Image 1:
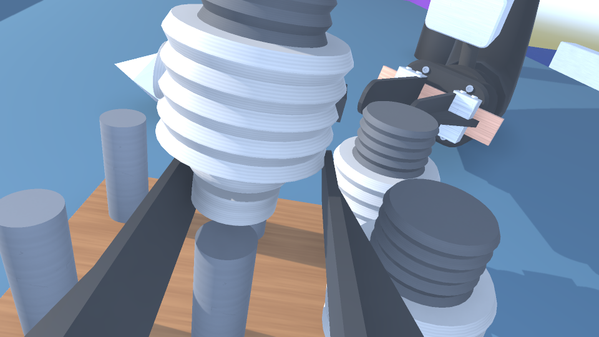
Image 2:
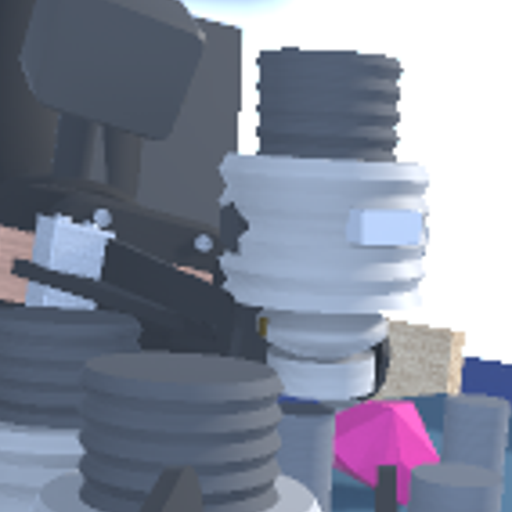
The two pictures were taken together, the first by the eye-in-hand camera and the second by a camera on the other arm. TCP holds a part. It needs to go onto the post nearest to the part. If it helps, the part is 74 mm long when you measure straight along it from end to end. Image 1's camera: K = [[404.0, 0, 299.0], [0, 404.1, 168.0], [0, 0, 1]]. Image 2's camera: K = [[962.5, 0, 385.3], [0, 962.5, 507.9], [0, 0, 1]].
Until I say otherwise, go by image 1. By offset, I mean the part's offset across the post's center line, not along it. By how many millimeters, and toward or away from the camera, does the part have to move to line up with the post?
10 mm toward the camera.
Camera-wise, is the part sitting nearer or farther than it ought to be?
farther
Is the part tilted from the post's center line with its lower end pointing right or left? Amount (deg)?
left, 3.5 degrees
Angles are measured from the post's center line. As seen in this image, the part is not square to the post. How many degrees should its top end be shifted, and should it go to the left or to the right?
3.5 degrees, to the left
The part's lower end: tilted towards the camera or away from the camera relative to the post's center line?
towards
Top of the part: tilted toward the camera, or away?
Away
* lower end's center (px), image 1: [234, 199]
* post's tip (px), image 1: [227, 237]
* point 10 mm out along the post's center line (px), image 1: [229, 211]
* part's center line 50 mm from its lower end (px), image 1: [262, 39]
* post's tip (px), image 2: [299, 408]
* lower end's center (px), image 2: [320, 386]
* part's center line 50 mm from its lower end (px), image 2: [326, 172]
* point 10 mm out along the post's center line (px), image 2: [301, 369]
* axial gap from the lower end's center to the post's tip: 7 mm
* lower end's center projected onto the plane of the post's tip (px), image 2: [318, 416]
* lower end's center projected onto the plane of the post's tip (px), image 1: [232, 218]
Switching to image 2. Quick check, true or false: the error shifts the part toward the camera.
True
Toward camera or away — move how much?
8 mm away from the camera.
